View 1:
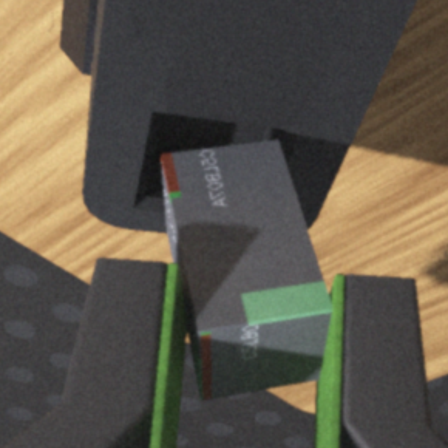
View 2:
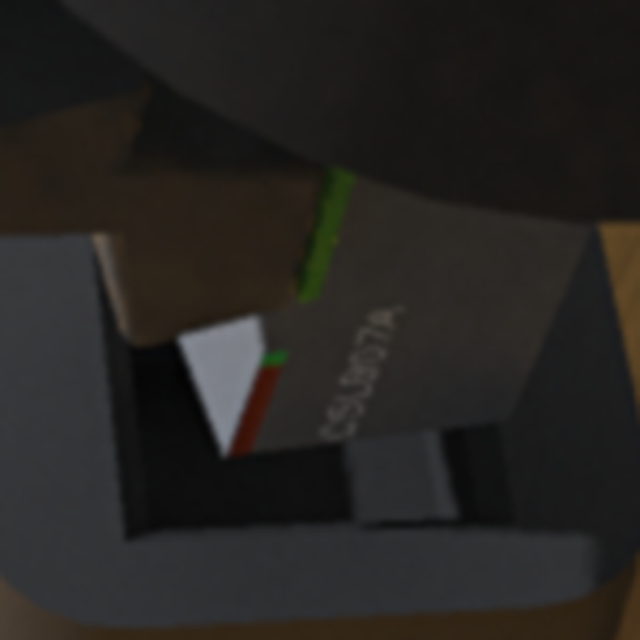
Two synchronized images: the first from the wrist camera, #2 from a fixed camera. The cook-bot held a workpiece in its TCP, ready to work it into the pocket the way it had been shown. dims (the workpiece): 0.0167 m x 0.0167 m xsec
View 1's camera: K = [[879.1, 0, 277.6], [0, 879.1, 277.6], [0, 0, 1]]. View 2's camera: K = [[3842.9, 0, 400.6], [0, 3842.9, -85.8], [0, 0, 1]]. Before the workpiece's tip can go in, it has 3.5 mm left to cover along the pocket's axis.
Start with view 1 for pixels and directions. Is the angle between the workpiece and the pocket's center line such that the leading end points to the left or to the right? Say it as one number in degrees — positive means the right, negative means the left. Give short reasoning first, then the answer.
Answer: Leading end at [220, 186]
30 mm back along its center line: [264, 356]
If it were straight, that would be at [227, 363]
The difference has a component of 36.9 px to the right
At about 7.83 px/mm, that's 36.9 / 7.83 = 4.7 mm
Its rear end leans asin(4.7 / 30) = 9° that way, so its leading end points to the left
Answer: -9
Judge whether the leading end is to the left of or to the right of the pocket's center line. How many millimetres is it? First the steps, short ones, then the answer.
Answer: Leading end at [220, 186], pocket at [213, 172]
Gap along the axis ≈ 3.5 mm
Pushed straight in, it lands at [219, 169]
Its miss has a component of 6.4 px to the right
Scale that way ≈ 6.68 px/mm
Offset = 6.4 / 6.68 = 1.0 mm
Answer: 1.0 mm right
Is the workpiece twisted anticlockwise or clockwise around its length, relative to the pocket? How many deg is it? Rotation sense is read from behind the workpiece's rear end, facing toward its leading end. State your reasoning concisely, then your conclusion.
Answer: Across its leading end, its midline runs from [163, 194] to [275, 179]
Matched to the pocket, that would run from [164, 186] to [273, 187]
So it's rolled about 11° anticlockwise
Answer: 11° anticlockwise
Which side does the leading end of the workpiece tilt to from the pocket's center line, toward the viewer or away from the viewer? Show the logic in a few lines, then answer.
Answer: If it were straight, the workpiece would be seen about 49° from end-on
It's seen about 48° from end-on
Its rear end leans 49 - 48 = 1° toward the viewer, so its leading end points away from the viewer
Answer: Away
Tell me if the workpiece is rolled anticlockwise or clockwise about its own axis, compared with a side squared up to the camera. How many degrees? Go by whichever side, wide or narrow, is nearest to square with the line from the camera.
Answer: 10° clockwise
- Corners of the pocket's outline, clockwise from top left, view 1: [162, 121], [286, 137], [257, 216], [144, 203]
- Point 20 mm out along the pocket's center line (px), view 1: [216, 280]
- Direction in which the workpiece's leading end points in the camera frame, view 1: [-0.23, -0.78, 0.58]
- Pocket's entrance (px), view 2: [298, 371]
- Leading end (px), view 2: [317, 321]
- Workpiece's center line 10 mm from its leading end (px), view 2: [363, 200]
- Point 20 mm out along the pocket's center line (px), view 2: [339, 142]
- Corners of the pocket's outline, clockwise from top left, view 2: [121, 246], [435, 235], [483, 500], [151, 516]
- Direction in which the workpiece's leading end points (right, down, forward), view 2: [-0.26, 0.71, 0.65]
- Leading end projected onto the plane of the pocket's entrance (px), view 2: [311, 359]
